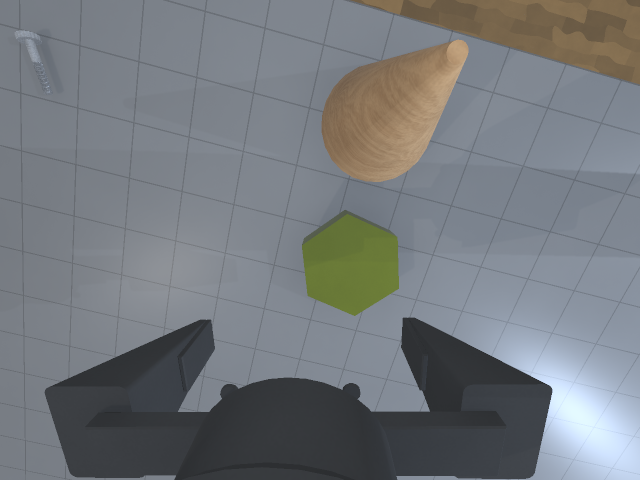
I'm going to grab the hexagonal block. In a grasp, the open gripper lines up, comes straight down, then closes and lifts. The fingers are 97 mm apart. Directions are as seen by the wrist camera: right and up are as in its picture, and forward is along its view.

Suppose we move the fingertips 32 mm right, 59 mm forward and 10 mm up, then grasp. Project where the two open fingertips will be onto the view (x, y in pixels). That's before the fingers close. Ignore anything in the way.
[288, 292] and [421, 290]

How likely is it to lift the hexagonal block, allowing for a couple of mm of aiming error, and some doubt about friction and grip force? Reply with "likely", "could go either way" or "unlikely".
could go either way
